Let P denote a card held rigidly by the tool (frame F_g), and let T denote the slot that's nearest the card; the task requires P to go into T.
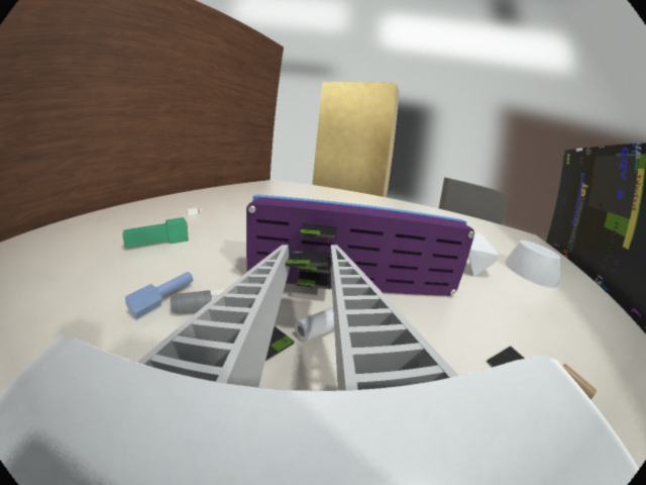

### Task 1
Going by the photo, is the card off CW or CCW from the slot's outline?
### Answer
It's off 6° CCW.
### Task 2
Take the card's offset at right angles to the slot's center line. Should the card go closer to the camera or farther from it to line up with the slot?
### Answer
Farther
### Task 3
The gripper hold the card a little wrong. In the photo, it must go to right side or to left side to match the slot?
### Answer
Right side
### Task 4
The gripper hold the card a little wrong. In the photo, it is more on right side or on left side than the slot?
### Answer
Left side
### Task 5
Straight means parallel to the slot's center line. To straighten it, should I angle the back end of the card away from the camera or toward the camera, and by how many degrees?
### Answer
Away from the camera, 12 degrees
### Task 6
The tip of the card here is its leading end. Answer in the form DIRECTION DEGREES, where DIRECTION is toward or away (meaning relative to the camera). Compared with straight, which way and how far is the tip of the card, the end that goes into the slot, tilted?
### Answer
away 12
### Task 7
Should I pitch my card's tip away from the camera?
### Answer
No.
